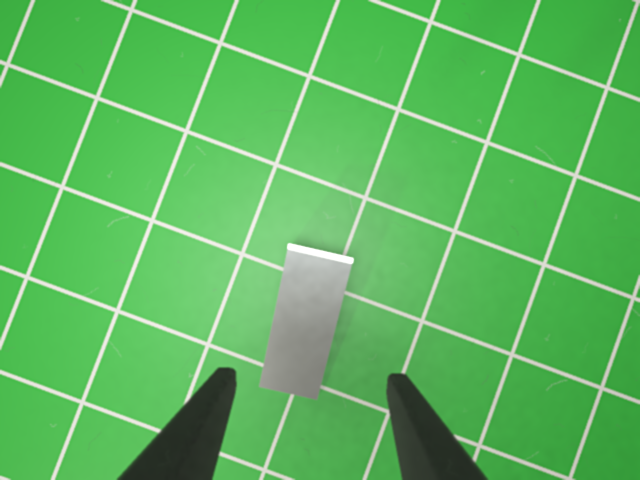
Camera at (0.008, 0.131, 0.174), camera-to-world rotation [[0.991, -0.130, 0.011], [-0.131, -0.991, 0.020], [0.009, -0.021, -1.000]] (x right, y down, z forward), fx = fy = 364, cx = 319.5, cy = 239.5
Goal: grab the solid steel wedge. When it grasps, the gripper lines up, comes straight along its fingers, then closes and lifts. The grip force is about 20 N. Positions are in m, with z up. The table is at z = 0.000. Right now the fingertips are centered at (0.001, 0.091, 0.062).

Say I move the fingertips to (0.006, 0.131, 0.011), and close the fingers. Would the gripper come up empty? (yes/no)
no

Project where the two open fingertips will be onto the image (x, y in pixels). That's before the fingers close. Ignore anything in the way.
(260, 247) and (363, 251)

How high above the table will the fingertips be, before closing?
0.011 m

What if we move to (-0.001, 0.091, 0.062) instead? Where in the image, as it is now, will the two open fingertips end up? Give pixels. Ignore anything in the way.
(230, 380) and (380, 385)

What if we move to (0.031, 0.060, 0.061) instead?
(346, 464) and (495, 468)
